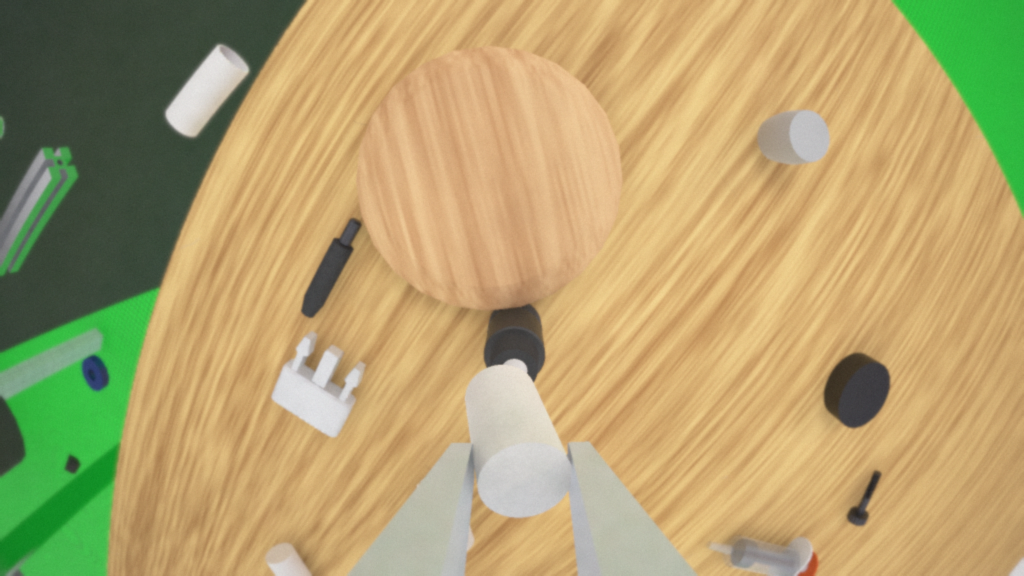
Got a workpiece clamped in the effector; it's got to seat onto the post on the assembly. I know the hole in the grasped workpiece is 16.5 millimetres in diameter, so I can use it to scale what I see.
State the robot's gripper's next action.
Swing the workpiece's back end 10 deg left, pivoting on its leading end. Move the workpiece 3 mm right and 2 mm away from the camera. Then push it straight on.
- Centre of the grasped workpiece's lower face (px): [500, 396]
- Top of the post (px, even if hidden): [513, 382]
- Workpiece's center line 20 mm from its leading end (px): [512, 437]
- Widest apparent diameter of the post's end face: 17 px
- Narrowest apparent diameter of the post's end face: 15 px
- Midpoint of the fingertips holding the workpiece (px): [520, 457]
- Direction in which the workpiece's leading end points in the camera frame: [-0.15, -0.24, 0.96]
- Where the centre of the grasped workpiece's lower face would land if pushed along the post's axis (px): [502, 377]
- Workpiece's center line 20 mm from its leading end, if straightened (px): [497, 436]
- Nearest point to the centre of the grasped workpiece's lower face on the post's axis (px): [513, 402]
